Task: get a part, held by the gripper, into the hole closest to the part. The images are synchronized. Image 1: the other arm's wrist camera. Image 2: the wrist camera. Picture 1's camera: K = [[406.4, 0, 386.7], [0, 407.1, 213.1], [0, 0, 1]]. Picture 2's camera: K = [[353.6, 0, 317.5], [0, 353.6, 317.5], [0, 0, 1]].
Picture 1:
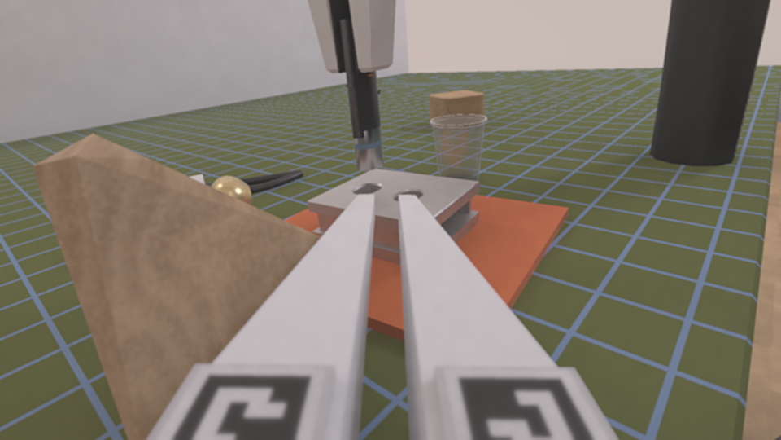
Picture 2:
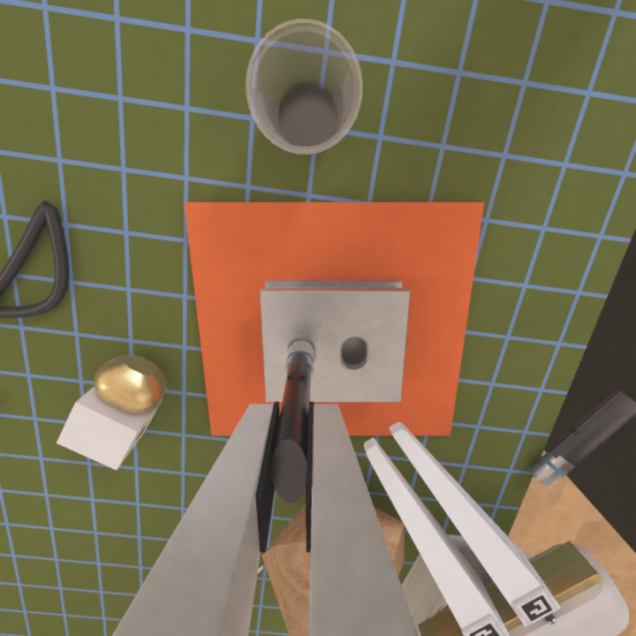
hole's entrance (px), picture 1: (367, 188)
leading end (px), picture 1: (370, 166)
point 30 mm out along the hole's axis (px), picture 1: (361, 129)
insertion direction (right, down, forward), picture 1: [0.08, 0.92, 0.39]
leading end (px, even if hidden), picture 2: (301, 356)
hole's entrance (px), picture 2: (301, 354)
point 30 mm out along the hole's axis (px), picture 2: (298, 388)
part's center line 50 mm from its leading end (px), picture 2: (293, 428)
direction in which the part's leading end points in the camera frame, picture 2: [0.00, -0.32, 0.95]
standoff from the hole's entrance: 10.5 mm
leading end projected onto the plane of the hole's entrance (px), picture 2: (302, 346)
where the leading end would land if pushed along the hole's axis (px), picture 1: (372, 186)
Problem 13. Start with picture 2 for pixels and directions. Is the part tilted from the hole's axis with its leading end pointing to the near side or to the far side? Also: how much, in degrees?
far side, 0.1°
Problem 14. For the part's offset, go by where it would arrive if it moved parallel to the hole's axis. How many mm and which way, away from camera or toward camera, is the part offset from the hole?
4.0 mm toward the camera.
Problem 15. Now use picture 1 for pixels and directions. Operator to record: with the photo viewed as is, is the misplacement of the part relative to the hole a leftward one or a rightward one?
Rightward
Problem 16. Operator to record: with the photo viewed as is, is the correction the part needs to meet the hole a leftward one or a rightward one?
Leftward
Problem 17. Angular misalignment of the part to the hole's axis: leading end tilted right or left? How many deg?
left, 0.1°
